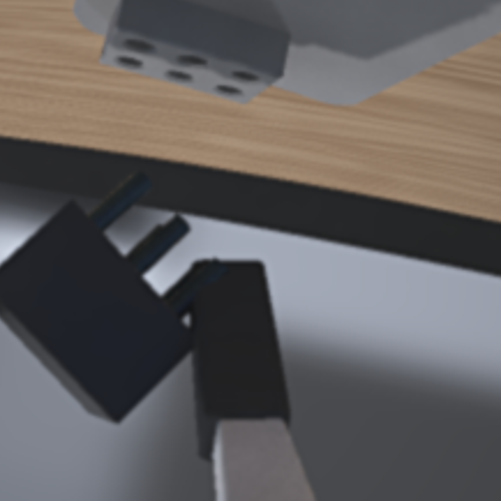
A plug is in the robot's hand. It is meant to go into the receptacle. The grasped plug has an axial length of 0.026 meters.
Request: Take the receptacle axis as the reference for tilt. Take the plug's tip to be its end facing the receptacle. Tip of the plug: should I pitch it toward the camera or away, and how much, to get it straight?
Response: Toward, 15°
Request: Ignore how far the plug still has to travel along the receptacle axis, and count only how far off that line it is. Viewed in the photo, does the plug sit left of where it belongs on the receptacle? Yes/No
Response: No
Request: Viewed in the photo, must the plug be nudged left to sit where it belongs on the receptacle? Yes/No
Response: Yes
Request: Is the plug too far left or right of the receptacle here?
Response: right
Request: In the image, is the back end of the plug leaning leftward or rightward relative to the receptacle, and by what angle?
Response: Leftward, 32°
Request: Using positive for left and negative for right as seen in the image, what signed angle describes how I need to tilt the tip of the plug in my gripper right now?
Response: 32°
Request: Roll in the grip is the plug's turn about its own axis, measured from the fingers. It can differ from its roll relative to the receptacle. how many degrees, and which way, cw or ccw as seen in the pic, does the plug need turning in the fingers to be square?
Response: 21° ccw
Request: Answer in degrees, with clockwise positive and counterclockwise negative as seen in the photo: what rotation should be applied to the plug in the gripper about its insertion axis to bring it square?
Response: -21°
